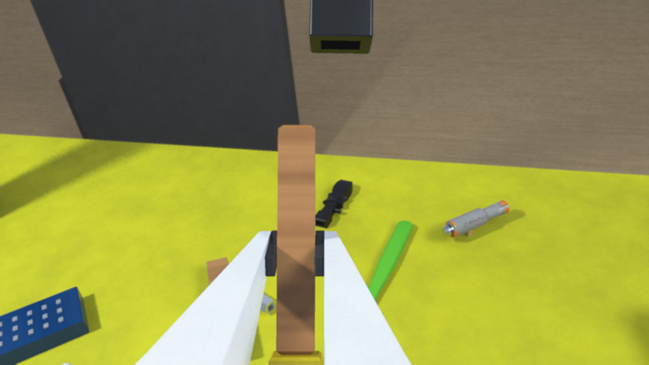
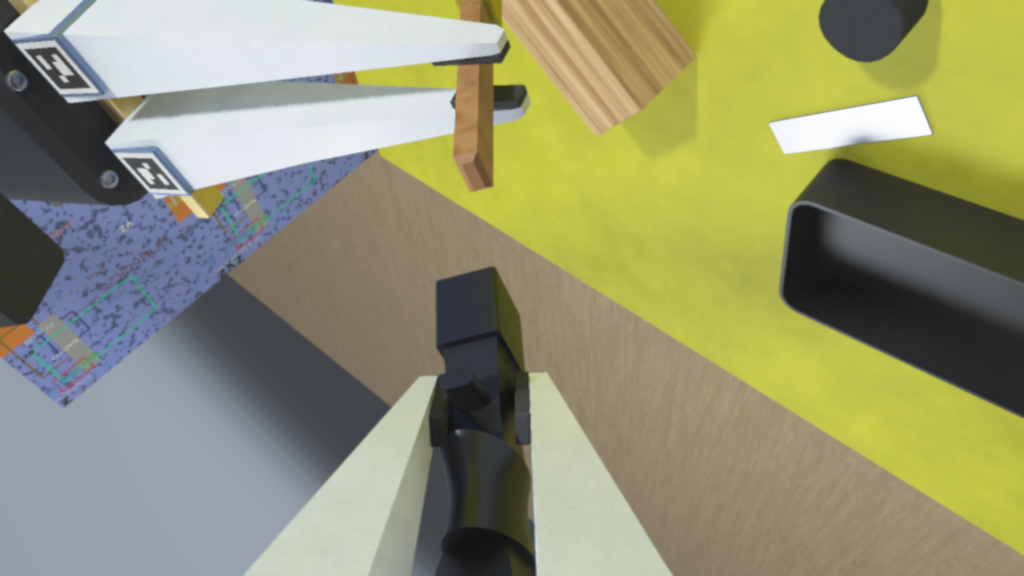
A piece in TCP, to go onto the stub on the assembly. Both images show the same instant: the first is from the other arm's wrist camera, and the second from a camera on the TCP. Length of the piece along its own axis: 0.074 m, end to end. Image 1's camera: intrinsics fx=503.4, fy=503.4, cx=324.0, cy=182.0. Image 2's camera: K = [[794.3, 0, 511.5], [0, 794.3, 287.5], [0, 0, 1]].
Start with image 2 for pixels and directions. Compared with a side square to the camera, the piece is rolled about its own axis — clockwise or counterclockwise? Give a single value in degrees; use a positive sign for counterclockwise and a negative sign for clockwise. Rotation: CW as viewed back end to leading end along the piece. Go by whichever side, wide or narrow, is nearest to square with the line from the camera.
17.7
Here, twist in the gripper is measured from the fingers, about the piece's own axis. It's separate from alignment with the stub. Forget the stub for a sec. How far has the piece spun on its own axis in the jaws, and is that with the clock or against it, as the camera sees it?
16.0 degrees against the clock
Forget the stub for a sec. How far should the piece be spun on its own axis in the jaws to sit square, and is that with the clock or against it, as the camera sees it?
16.0 degrees with the clock
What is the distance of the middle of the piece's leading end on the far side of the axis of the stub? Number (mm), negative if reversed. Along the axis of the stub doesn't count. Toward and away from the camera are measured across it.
11.0
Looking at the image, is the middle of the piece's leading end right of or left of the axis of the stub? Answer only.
Right
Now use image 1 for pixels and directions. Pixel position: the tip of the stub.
[297, 126]
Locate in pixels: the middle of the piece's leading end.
[340, 45]
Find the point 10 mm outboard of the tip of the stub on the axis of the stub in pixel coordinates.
[297, 86]
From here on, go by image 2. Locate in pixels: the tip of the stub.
[473, 176]
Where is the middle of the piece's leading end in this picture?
[479, 298]
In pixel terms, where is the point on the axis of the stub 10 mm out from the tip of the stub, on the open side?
[472, 214]
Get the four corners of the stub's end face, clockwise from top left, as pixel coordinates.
[460, 164], [473, 161], [485, 187], [473, 190]
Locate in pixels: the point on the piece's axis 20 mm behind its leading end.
[483, 395]
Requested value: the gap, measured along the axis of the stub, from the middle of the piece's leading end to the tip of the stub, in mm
19.9
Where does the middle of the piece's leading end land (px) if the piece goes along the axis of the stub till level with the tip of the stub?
[480, 219]
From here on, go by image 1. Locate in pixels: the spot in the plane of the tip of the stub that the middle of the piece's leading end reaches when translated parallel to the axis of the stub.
[340, 123]
